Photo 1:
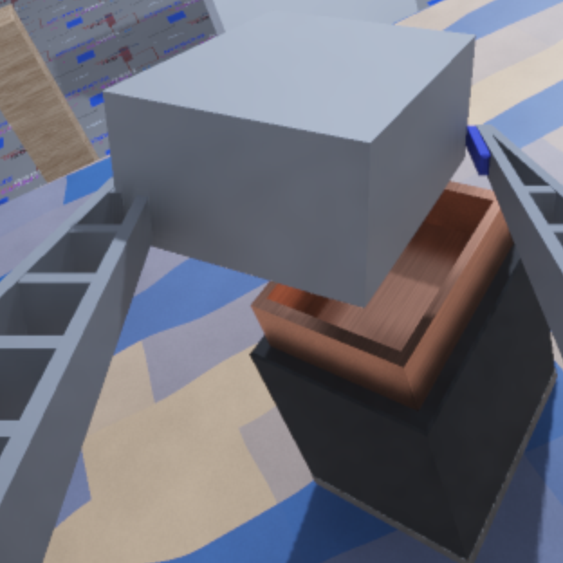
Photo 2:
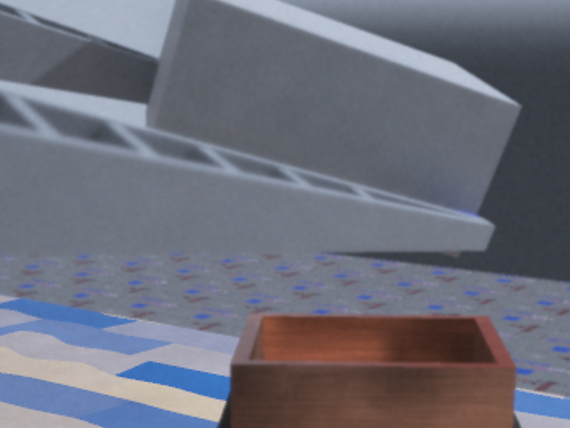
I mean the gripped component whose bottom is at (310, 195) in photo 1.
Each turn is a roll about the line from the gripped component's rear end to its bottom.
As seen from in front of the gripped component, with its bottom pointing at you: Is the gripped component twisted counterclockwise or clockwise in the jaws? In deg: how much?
counterclockwise, 26°
